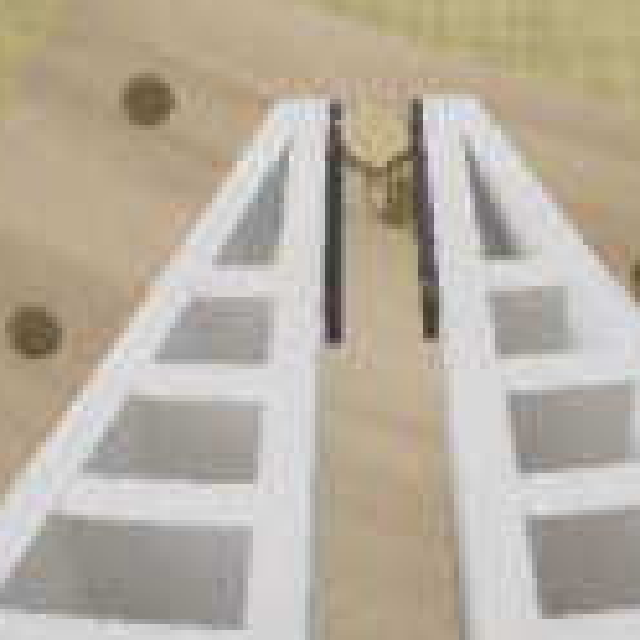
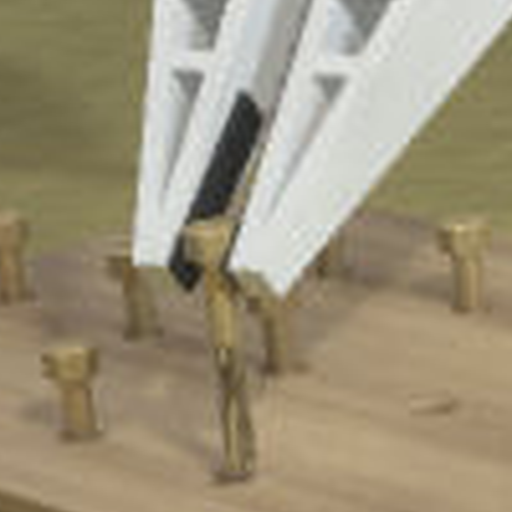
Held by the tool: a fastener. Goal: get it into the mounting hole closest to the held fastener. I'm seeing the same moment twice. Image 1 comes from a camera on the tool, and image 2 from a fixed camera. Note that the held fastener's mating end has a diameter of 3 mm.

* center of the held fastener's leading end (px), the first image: [378, 194]
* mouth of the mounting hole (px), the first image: [398, 198]
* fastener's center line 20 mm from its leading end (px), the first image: [376, 142]
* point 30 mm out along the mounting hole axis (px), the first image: [409, 107]
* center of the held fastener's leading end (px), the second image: [241, 463]
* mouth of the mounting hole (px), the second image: [227, 476]
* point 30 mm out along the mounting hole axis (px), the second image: [182, 161]
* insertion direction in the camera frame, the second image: [0.10, 0.93, 0.35]
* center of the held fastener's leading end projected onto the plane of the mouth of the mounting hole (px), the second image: [243, 478]
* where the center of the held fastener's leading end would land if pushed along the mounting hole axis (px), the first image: [378, 197]
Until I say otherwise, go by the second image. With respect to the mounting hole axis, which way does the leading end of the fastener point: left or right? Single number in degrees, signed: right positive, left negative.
-1
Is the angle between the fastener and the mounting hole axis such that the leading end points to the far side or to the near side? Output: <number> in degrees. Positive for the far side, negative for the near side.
0
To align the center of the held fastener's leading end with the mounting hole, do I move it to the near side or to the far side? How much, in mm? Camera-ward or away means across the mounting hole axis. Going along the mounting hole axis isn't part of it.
far side, 1.1 mm
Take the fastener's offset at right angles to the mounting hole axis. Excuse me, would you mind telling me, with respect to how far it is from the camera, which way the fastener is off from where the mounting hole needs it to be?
Too near the camera
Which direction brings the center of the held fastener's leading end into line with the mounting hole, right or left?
left
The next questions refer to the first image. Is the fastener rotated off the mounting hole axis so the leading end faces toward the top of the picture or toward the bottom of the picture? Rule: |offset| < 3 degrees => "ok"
ok
